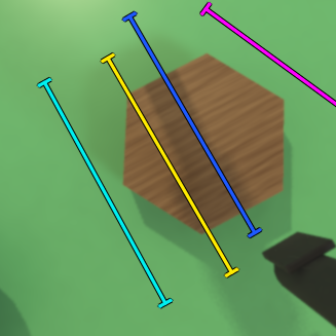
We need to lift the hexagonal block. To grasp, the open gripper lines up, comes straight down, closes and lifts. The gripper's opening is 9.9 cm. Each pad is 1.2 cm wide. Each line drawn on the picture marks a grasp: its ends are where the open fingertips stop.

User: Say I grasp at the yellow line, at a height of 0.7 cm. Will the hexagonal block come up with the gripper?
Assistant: Yes
